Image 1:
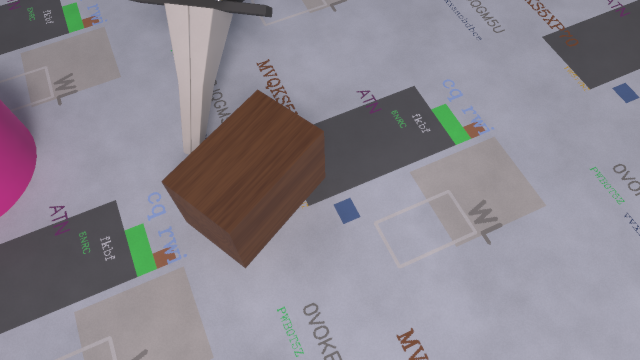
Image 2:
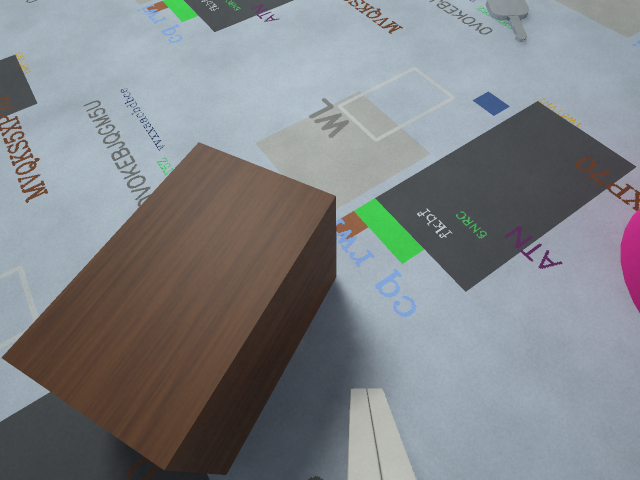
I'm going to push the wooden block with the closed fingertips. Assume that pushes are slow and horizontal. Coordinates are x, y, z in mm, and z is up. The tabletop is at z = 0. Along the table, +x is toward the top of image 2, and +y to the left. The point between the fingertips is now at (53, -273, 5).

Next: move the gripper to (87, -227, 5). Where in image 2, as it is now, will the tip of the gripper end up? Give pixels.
(239, 304)

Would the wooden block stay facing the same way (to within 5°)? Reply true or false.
false
